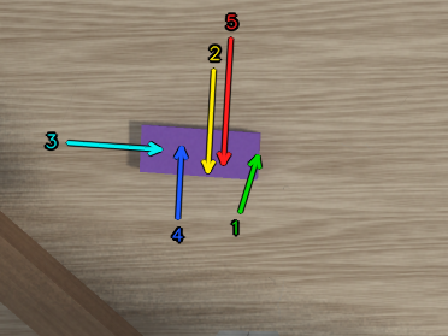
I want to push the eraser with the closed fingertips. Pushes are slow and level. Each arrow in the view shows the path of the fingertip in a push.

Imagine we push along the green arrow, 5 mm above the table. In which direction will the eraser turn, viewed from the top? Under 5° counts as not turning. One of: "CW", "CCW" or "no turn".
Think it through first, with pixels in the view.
The push goes from [240, 211] to [257, 156].
In the view, it goes mostly up.
The center of mass is at [201, 152].
The push's line passes right of the center of mass.
Pushing up, right of the center of mass, turns it counterclockwise.
Answer: CCW
